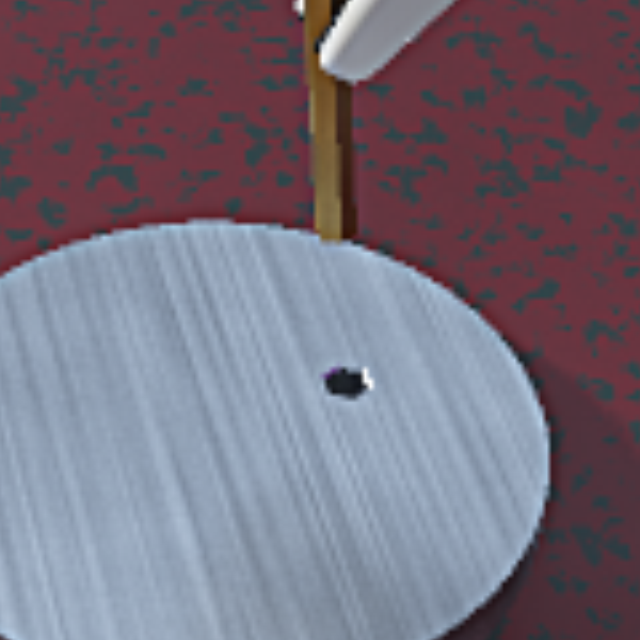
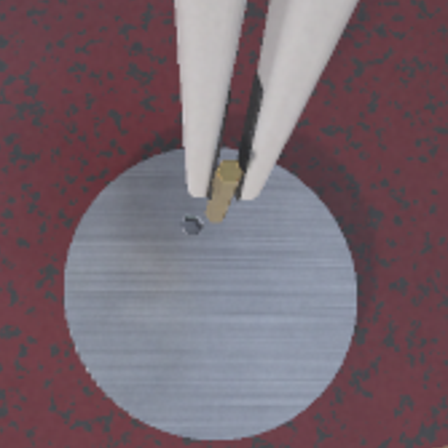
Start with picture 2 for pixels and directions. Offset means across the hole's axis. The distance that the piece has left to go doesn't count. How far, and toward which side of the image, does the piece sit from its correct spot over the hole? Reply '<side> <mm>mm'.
right 1mm

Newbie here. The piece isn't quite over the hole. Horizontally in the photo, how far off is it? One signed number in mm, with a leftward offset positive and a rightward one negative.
-1 mm

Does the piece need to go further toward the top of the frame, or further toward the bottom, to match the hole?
Further toward the top

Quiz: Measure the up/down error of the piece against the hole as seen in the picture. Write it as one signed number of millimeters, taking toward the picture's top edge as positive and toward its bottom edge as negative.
-3 mm

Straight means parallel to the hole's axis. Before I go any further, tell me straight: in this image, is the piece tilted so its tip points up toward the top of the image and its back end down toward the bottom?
Yes

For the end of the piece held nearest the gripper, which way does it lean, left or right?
left

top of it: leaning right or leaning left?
left
